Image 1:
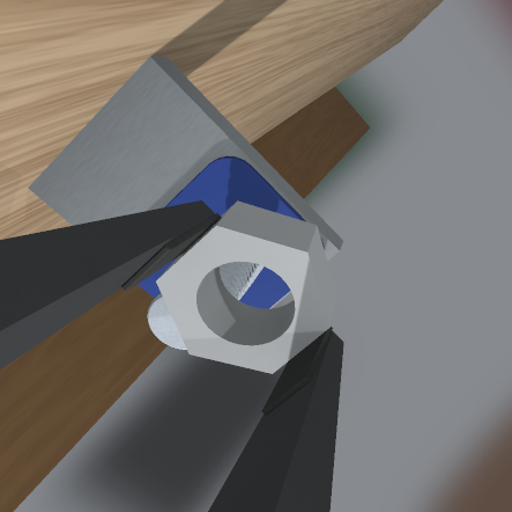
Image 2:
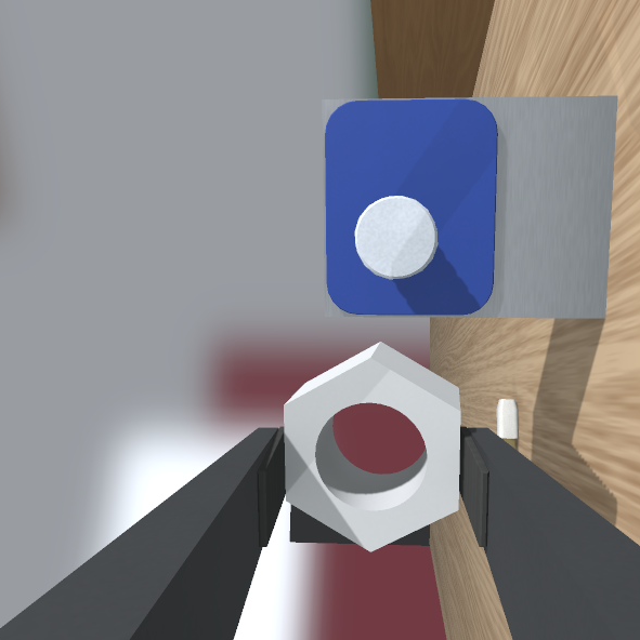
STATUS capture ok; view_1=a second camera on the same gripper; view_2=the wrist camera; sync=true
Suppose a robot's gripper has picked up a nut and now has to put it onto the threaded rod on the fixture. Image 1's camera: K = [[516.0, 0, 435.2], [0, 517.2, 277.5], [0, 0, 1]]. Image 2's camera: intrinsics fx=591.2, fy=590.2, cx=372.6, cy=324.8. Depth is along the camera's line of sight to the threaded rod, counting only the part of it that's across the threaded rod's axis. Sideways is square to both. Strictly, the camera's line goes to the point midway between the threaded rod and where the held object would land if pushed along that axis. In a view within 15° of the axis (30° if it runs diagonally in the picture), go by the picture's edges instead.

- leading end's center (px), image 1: (263, 272)
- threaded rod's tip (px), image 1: (180, 322)
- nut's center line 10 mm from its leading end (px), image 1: (253, 290)
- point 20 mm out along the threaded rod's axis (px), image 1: (148, 358)
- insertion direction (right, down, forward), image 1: [-0.04, -0.39, 0.92]
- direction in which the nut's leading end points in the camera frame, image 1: [-0.09, -0.43, 0.90]
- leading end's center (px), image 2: (380, 427)
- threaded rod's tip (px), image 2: (395, 237)
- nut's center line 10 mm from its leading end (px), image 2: (375, 444)
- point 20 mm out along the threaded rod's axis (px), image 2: (394, 236)
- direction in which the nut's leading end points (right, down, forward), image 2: [0.12, -0.15, 0.98]
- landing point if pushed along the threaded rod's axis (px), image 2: (383, 403)
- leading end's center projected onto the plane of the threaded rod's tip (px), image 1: (281, 246)
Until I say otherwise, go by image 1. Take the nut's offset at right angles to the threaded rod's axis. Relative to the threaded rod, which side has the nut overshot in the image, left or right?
Right
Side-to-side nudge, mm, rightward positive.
-8.1 mm
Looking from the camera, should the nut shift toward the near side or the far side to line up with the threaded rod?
Far side
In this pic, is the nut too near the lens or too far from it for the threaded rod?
Too near
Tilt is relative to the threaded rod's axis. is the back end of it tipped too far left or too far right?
right
